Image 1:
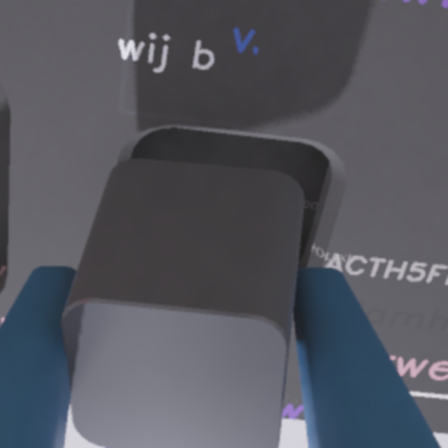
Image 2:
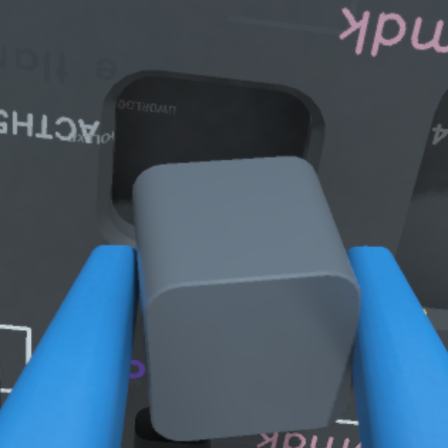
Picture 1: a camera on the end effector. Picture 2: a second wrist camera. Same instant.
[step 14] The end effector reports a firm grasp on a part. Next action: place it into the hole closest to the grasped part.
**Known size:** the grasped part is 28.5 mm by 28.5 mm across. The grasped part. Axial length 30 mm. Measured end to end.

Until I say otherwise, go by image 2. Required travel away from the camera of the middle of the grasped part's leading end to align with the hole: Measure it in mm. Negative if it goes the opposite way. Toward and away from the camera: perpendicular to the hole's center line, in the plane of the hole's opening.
-4.9
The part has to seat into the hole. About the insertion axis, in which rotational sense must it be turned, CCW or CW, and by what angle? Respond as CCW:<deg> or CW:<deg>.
CW:7
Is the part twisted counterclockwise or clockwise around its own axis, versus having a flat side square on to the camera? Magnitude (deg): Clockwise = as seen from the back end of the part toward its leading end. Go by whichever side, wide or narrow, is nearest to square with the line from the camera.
10° clockwise
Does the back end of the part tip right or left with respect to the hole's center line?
right
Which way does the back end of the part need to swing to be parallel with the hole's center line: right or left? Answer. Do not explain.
left
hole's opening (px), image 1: (222, 223)
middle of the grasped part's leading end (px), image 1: (204, 240)
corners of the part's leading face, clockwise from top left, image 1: (106, 154), (307, 171), (292, 318), (115, 300)
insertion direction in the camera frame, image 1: [0.01, -0.69, 0.72]
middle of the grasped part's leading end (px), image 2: (225, 236)
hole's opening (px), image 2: (207, 176)
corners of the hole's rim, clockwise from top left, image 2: (116, 77), (319, 101), (287, 264), (105, 245)
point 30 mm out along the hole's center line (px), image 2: (202, 285)
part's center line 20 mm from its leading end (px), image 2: (242, 315)
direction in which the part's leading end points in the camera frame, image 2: [-0.14, -0.60, 0.79]
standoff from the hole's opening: 10.3 mm
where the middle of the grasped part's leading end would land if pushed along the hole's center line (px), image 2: (226, 202)
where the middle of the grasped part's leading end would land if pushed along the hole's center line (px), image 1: (204, 198)
